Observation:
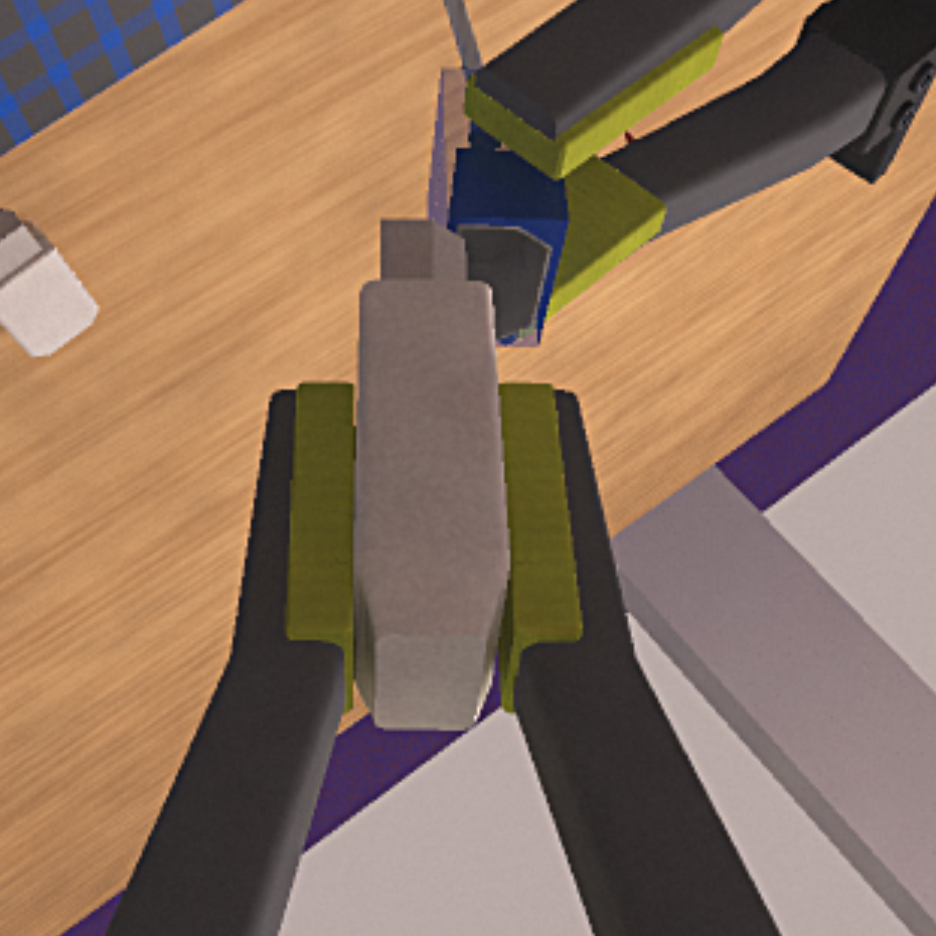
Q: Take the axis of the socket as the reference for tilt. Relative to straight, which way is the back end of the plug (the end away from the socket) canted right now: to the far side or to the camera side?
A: Camera side
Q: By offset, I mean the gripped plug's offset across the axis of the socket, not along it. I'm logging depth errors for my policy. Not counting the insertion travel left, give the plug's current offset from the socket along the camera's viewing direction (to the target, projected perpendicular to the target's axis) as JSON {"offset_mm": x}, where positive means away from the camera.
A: {"offset_mm": -3.0}
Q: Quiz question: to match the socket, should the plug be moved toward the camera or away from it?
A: Away from it
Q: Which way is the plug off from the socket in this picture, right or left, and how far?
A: Left, 8.5 mm
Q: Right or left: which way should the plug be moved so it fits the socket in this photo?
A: right
